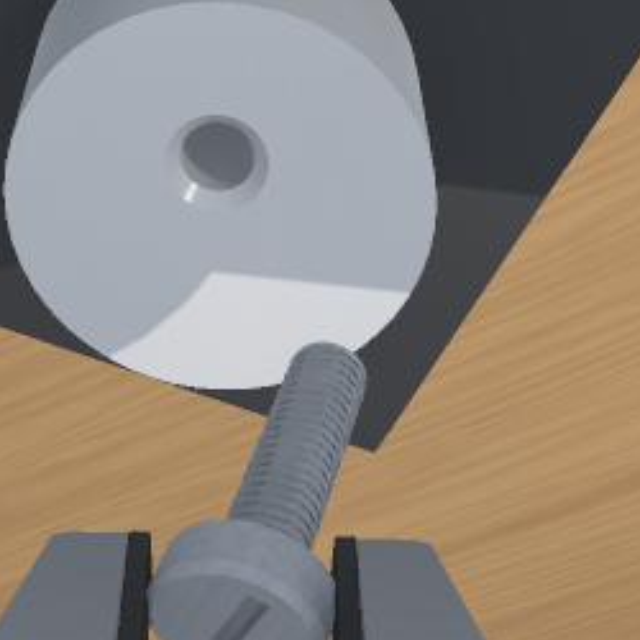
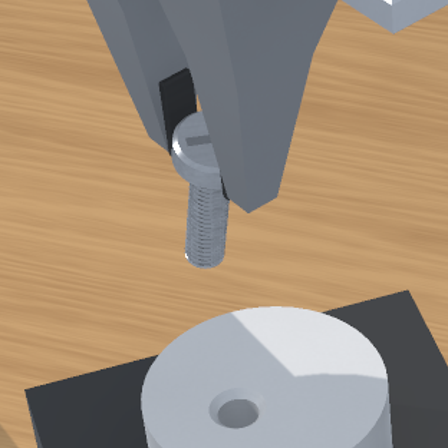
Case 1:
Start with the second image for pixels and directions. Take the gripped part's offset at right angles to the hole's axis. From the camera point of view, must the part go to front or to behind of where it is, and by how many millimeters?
To front, 12.6 mm

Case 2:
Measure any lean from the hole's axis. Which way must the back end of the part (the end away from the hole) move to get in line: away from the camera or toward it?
Away from the camera

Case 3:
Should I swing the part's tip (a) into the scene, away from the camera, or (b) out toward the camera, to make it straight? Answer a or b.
b

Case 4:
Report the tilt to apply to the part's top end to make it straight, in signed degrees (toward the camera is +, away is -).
-13°

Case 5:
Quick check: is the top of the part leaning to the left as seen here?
No.

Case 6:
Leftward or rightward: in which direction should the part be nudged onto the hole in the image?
Rightward
